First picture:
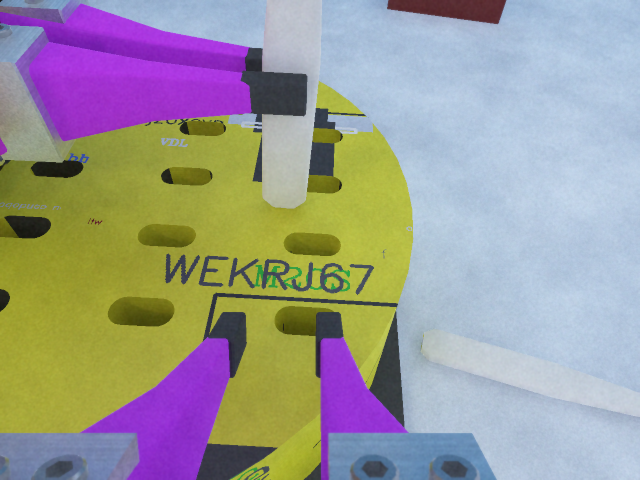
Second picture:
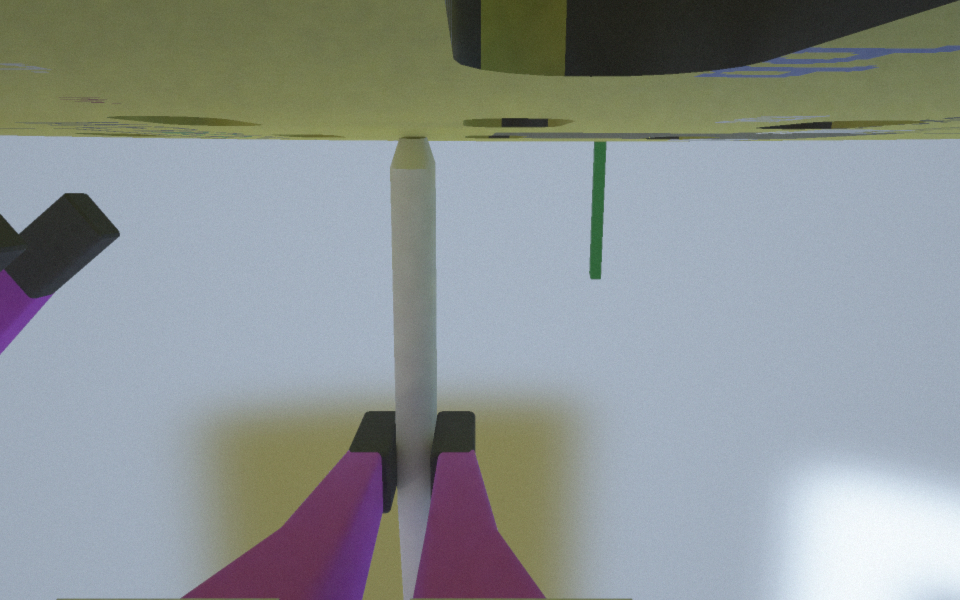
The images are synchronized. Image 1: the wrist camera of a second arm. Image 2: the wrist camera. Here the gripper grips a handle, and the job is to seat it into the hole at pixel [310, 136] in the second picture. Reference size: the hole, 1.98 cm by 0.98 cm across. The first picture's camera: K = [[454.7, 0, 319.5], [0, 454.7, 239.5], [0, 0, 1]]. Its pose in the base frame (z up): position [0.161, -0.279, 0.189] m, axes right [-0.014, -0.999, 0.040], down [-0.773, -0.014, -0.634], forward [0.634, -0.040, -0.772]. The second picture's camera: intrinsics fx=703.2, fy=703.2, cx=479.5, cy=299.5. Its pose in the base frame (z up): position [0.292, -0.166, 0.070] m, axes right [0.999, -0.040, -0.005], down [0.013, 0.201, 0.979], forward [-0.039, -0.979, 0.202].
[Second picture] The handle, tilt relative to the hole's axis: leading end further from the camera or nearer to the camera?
nearer

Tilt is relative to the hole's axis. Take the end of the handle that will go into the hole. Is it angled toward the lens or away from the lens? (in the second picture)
Toward the lens

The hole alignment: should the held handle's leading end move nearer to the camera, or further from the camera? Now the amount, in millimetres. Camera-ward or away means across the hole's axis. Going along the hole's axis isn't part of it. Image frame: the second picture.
further, 14.0 mm

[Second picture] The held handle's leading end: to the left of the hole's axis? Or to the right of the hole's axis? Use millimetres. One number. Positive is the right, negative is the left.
15.7

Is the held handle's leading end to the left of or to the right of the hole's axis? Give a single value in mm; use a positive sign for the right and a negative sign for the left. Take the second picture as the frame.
15.7

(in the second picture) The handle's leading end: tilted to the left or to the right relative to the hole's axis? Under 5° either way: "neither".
neither

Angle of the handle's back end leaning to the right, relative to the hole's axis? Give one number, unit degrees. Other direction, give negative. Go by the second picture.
0
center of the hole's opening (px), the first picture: (312, 244)
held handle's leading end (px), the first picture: (283, 204)
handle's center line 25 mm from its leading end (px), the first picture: (286, 151)
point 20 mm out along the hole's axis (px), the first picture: (314, 203)
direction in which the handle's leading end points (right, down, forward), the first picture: [-0.10, 0.63, 0.77]
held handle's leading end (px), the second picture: (413, 137)
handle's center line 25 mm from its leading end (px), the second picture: (415, 300)
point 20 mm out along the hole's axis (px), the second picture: (315, 257)
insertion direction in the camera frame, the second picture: [0.01, -0.98, -0.20]
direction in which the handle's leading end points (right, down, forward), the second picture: [0.01, -0.97, -0.26]
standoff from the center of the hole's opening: 0.4 mm
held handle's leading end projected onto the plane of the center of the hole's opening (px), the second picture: (413, 134)
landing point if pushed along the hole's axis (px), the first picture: (283, 205)
